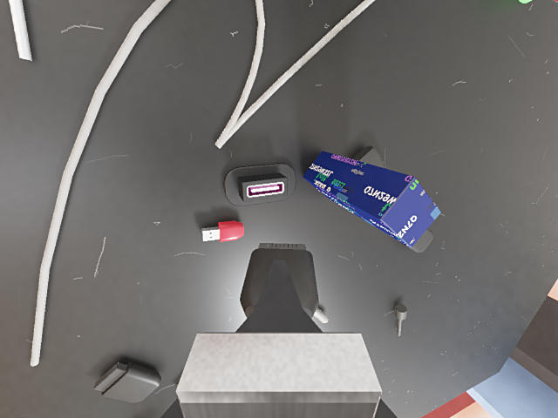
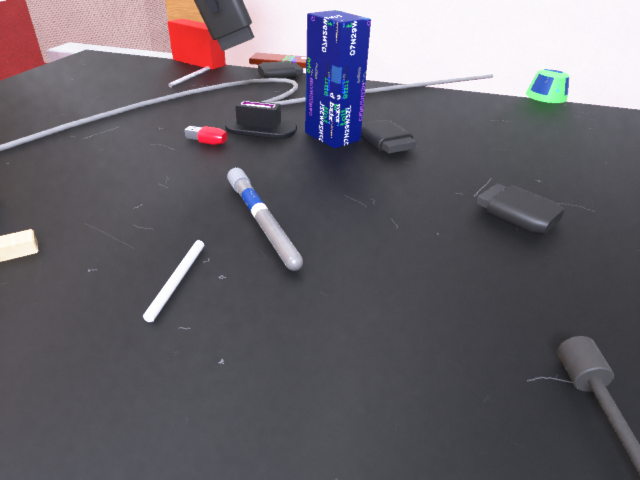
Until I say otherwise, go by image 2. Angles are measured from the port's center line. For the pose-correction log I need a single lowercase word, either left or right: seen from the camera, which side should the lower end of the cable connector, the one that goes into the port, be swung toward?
left
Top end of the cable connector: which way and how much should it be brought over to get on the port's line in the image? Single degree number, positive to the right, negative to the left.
23°
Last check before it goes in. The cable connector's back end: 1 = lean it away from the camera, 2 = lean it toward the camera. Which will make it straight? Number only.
2
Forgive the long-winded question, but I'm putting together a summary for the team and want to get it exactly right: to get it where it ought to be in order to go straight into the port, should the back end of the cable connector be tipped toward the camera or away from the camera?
Toward
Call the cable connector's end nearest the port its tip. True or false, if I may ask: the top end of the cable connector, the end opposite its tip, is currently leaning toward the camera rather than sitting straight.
False
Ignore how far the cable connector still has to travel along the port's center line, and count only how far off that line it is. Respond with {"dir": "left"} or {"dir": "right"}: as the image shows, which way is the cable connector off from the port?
{"dir": "left"}
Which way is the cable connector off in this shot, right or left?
It's off to the left.
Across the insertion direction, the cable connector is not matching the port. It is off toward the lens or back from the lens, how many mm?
Toward the lens, 14.1 mm.
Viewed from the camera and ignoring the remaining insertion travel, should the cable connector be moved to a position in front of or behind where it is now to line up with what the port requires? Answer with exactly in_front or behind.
behind
